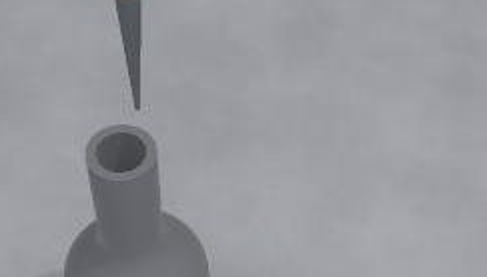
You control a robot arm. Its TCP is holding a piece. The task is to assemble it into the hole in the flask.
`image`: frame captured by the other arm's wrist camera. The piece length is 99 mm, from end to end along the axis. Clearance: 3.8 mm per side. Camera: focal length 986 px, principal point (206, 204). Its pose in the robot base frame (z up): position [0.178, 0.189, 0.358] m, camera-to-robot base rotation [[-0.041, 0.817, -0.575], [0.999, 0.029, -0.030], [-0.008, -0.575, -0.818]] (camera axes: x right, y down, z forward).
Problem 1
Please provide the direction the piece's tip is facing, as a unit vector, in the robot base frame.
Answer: [0.00, -0.01, -1.00]
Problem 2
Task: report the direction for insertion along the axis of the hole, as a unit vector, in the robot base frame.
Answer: [0.00, 0.00, -1.00]
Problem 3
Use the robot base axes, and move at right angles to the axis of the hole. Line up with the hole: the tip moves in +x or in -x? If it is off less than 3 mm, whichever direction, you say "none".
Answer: -x
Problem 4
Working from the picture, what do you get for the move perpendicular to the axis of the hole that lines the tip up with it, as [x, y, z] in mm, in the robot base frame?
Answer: [-9.4, -7.0, 0.0]
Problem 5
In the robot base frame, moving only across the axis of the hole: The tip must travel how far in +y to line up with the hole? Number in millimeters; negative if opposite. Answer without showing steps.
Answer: -7
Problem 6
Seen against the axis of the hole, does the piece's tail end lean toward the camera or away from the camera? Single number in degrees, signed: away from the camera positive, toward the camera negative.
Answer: 0
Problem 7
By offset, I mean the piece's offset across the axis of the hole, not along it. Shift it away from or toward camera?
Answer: Away
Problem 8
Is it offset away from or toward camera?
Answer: Toward
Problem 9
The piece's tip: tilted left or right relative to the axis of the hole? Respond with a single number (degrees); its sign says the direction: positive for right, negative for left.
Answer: -1
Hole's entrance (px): (121, 152)
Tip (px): (137, 108)
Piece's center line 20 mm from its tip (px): (132, 48)
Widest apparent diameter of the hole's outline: 51 px
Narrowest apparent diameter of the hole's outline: 40 px
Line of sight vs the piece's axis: 41°
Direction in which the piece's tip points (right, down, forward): [0.00, 0.58, 0.82]
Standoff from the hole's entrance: 29 mm
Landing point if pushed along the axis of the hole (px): (144, 181)
